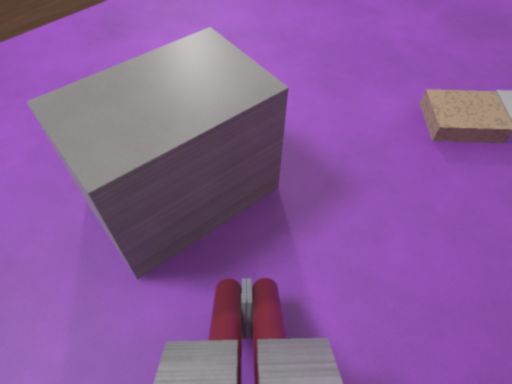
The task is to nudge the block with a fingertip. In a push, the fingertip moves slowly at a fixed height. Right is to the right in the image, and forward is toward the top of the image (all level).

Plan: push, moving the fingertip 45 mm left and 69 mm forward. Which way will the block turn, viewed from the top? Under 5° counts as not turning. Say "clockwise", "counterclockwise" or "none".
clockwise
